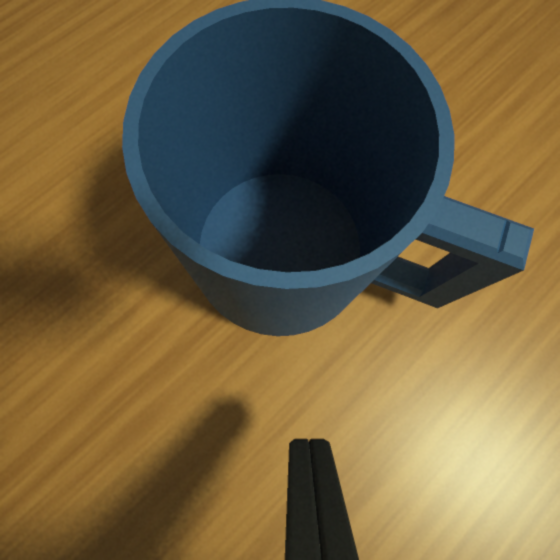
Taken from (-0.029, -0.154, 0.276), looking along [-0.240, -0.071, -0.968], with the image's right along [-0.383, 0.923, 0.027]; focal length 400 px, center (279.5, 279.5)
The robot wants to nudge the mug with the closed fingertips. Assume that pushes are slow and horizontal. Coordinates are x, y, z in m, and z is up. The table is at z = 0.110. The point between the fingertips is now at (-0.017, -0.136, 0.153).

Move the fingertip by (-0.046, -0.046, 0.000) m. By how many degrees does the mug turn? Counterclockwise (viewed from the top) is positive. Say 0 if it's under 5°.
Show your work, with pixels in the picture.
The push goes from (308, 448) to (228, 249).
In the picture, it goes mostly up.
The center of mass is at (299, 221). Projected to the push's height, it's at (300, 214).
The push's line passes left of the center of mass.
Pushing up, left of the center of mass, turns it clockwise.
Answer: -25

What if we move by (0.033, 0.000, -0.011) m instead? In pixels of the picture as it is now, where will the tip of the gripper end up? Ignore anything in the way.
(264, 551)

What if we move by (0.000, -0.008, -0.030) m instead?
(280, 426)

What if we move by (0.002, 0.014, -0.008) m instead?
(344, 470)
